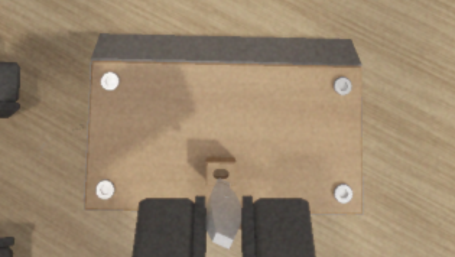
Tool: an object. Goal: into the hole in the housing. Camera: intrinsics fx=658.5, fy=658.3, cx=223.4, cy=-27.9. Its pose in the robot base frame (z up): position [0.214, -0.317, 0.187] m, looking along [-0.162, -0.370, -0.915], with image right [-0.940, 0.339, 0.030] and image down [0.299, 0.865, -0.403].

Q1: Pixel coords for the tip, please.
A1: (223, 183)
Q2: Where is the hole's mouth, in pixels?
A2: (220, 174)
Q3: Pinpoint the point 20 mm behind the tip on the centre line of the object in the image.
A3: (222, 213)
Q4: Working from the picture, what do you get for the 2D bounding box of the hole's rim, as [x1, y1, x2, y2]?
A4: [212, 169, 228, 179]
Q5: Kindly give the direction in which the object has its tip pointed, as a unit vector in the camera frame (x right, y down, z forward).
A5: [0.00, 0.01, 1.00]
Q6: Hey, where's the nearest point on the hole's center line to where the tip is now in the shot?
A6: (221, 182)
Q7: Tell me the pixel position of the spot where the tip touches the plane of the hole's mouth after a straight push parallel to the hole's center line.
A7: (221, 175)
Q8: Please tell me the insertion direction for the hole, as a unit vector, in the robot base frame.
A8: [-0.09, -0.25, -0.96]
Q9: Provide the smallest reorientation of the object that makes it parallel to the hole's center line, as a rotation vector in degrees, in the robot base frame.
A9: [7, -4, 0]
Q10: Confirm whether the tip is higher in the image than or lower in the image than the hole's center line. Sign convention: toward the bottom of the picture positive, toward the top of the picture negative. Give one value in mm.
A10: 0.3
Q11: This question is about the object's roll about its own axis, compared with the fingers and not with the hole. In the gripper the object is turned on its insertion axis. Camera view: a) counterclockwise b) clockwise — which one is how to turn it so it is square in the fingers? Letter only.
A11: a
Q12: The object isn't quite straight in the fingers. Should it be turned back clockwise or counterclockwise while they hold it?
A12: It should be turned back counterclockwise, 24 degrees.
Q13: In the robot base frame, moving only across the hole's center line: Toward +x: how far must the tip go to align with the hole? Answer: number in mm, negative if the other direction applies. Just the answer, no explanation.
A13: 0.1
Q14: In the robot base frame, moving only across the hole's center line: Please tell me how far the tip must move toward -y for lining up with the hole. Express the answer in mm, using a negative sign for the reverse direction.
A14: 0.3
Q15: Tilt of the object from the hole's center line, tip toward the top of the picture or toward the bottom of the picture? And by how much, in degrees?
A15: 8 degrees up
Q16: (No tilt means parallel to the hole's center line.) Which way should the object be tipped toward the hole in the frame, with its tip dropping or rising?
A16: dropping
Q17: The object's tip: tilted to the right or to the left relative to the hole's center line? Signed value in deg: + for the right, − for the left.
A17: 1
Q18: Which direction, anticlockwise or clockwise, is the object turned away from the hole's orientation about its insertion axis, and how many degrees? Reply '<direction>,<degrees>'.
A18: clockwise,23
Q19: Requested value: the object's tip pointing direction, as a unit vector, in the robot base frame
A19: [-0.16, -0.36, -0.92]
